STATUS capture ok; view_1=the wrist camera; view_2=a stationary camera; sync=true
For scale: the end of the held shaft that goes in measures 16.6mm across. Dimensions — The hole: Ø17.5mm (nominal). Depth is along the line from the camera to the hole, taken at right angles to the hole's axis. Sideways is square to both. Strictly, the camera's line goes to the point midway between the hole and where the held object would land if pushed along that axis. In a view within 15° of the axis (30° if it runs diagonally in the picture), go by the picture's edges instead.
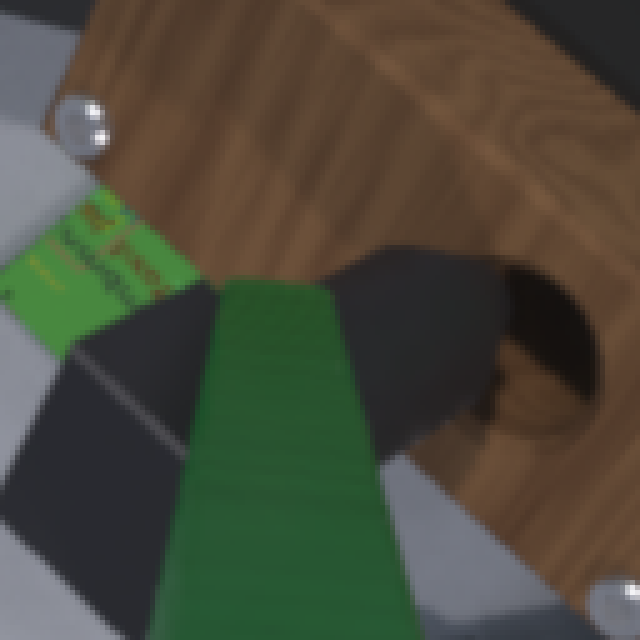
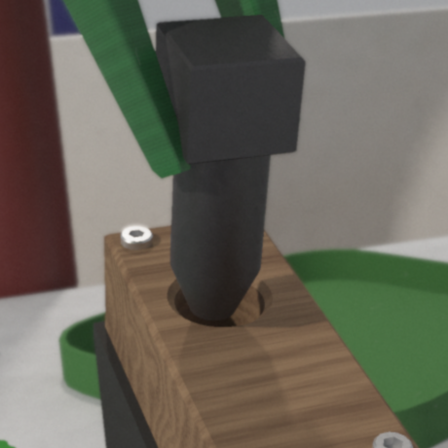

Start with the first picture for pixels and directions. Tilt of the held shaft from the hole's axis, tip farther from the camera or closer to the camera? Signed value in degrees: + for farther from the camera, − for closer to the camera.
-0.8
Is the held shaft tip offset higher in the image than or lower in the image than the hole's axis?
higher
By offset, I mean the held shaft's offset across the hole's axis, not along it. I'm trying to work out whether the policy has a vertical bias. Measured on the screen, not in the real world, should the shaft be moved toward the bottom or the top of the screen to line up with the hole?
Bottom
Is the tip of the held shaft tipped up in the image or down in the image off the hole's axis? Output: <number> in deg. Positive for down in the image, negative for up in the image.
+0.5
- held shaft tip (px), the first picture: (471, 300)
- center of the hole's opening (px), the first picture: (508, 358)
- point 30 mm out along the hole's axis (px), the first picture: (336, 474)
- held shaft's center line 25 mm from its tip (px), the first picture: (321, 389)
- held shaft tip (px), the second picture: (212, 306)
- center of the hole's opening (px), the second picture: (220, 296)
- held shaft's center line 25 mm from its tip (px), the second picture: (220, 190)
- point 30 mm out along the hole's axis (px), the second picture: (226, 157)
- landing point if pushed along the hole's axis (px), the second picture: (212, 315)
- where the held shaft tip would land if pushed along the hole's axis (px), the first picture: (481, 293)
